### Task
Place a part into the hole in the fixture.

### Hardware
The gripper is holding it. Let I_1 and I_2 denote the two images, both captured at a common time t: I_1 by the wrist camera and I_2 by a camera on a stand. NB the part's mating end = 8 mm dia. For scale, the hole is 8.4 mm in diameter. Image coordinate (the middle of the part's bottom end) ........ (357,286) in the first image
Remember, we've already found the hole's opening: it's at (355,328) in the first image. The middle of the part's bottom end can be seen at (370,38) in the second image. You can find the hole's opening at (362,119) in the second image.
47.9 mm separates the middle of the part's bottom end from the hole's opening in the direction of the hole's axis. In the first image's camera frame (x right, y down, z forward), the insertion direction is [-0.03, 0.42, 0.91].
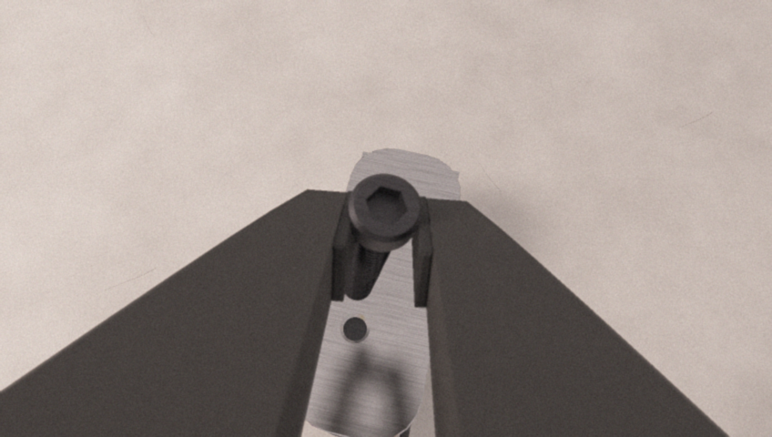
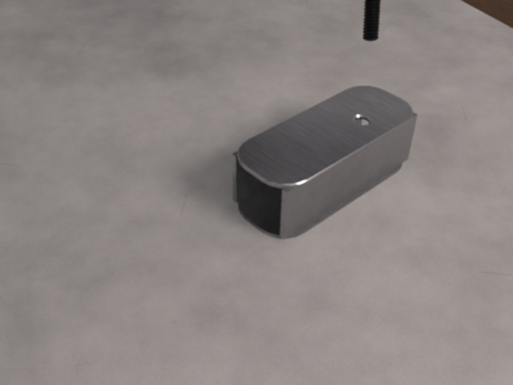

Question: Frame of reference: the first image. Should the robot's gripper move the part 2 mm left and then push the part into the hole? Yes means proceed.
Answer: No. Tilt the part's rear end 6° left and 3° up in the image, pivoting on its leading end. Then make that move, and push it straight in.
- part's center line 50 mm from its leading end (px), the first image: (383,215)
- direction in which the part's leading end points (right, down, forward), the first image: [-0.14, 0.37, 0.92]
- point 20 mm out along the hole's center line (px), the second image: (366,88)
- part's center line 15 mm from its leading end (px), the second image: (372,8)
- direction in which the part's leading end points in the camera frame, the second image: [0.05, 0.82, 0.57]
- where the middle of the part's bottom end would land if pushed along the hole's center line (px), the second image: (359,119)
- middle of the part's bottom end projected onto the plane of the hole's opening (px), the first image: (359,327)
